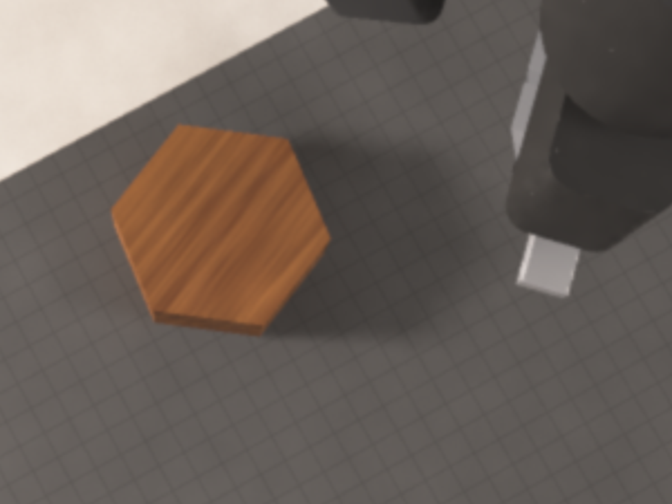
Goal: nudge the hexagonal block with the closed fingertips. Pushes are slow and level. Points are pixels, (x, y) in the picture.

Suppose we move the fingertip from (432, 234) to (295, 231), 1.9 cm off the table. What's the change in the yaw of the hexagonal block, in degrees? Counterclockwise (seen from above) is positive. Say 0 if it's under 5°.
0
